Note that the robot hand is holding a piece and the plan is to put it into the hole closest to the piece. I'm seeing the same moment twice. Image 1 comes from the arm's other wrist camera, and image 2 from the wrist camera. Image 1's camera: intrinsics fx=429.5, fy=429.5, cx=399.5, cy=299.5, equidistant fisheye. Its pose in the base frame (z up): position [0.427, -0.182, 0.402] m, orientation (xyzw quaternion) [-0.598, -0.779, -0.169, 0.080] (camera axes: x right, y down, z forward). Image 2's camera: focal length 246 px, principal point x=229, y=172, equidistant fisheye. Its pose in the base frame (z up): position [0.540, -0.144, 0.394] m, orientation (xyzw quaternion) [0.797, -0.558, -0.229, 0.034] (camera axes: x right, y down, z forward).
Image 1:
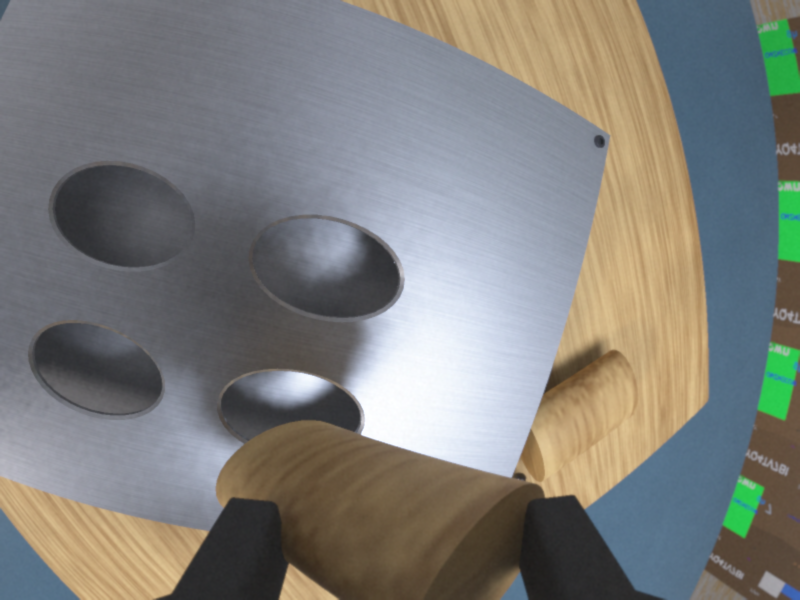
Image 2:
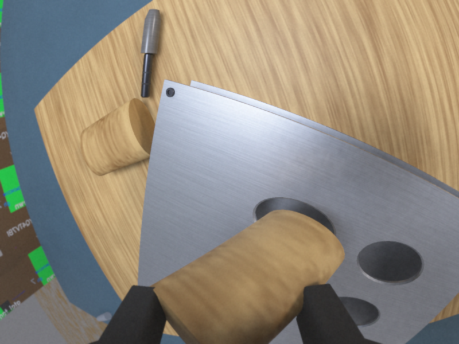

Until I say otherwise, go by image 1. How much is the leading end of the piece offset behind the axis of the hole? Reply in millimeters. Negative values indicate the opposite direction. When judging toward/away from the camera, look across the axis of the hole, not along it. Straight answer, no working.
+5.6
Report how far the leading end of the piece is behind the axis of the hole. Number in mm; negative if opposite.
+5.6
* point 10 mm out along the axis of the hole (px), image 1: x=296, y=431
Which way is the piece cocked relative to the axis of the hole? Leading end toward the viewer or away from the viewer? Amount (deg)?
away, 5°
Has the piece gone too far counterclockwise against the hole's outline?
Yes
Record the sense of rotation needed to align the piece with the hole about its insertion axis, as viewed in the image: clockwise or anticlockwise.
clockwise
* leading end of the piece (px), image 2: x=301, y=238
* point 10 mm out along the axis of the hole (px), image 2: x=292, y=237
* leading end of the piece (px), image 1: x=286, y=468
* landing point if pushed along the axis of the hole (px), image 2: x=304, y=217
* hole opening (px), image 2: x=294, y=226
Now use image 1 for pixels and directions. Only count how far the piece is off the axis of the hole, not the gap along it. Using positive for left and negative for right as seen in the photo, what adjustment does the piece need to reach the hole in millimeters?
-4.8 mm
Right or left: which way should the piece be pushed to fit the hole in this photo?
It should be pushed to the right.
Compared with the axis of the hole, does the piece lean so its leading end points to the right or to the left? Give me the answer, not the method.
left
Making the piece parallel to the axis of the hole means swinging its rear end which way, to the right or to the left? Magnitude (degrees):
left, 29°
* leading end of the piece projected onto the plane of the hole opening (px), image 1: x=280, y=435
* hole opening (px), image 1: x=292, y=416
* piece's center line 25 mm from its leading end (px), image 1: x=350, y=502
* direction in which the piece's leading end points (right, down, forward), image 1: [-0.74, -0.01, 0.68]
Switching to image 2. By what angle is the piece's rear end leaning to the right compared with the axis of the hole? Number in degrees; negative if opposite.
-28
